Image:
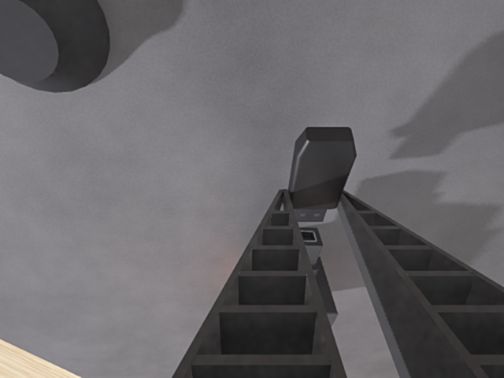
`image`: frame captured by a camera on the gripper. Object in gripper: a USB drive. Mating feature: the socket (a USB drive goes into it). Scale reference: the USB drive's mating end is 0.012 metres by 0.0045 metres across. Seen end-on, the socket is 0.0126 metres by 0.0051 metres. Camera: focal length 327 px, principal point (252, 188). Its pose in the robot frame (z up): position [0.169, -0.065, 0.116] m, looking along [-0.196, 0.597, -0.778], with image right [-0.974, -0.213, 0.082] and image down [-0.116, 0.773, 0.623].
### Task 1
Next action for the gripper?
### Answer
Swing the USB drive's tail end 17.8 degrees further from the camera, pivoting on its tip. Turn it 3.7 degrees anticlockwise, as seen from its tail end. Shift the USB drive 0.5 mm nearer to the camera. Then guide it straight in.
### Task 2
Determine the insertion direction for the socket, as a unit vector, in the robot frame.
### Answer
[-0.08, 1.00, 0.00]
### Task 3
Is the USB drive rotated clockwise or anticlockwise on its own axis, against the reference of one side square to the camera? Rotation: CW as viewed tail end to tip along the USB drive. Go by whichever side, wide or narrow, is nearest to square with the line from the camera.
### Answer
Anticlockwise
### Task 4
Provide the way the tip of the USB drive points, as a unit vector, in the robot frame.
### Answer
[-0.23, 0.94, -0.27]
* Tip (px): (307, 217)
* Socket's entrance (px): (299, 235)
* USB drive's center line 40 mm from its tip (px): (325, 148)
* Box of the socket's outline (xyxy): [284, 230, 315, 240]
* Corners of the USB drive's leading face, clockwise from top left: (291, 212), (321, 212), (322, 222), (292, 222)
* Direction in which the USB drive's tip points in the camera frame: [0.00, 0.59, 0.81]
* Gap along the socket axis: 10.2 mm
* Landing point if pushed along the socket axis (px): (301, 235)
